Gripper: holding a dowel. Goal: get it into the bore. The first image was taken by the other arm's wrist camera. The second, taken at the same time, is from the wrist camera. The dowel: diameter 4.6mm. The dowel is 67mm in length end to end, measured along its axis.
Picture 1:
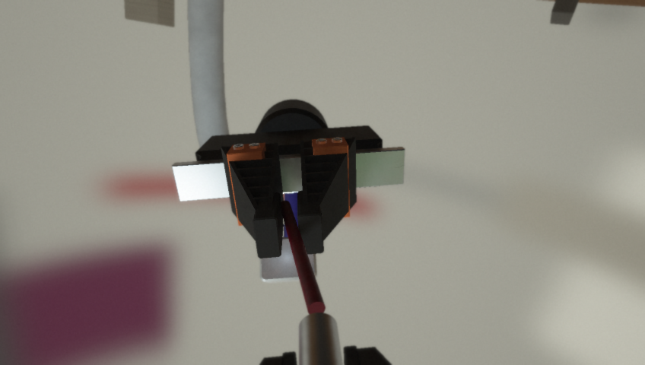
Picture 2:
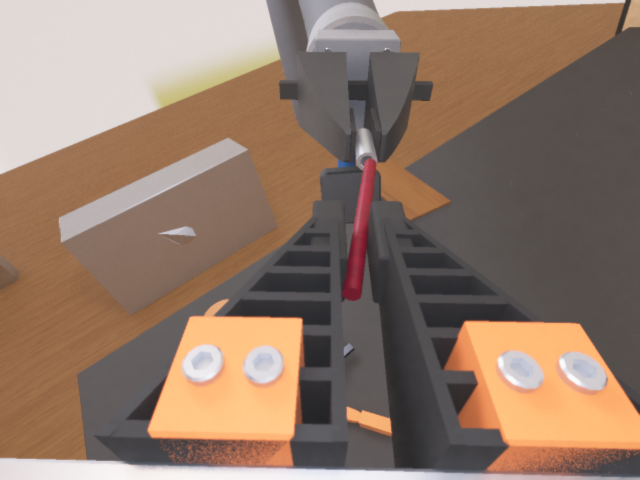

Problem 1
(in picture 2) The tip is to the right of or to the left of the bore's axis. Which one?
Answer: right

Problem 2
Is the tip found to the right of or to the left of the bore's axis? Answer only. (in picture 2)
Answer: right

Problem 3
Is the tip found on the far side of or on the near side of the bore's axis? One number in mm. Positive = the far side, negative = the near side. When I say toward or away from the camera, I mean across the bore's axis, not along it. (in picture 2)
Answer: -4.5

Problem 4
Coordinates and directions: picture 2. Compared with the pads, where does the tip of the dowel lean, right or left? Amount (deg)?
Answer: right, 9°

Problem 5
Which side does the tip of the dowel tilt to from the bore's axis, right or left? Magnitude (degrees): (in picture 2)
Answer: right, 8°

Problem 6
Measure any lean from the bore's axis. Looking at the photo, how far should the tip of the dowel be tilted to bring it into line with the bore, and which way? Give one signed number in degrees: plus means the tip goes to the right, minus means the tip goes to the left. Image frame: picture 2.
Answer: -8°

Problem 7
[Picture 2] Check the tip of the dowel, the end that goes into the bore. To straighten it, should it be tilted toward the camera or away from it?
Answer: Toward the camera

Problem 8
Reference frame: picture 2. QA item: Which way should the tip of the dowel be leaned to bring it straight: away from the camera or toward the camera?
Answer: The tip should be leaned 3° toward the camera.
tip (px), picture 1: (316, 309)
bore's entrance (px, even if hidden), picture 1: (318, 327)
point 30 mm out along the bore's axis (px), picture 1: (312, 251)
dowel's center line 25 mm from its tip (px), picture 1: (300, 256)
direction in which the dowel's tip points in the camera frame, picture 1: [0.22, 0.33, -0.92]
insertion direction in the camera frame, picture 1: [0.07, 0.37, -0.93]
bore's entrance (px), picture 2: (367, 161)
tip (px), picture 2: (370, 164)
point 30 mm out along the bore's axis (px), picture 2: (374, 203)
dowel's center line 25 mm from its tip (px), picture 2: (365, 199)
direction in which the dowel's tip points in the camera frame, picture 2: [0.18, -0.63, 0.75]
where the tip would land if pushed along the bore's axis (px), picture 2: (368, 151)
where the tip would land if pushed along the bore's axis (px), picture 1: (319, 343)
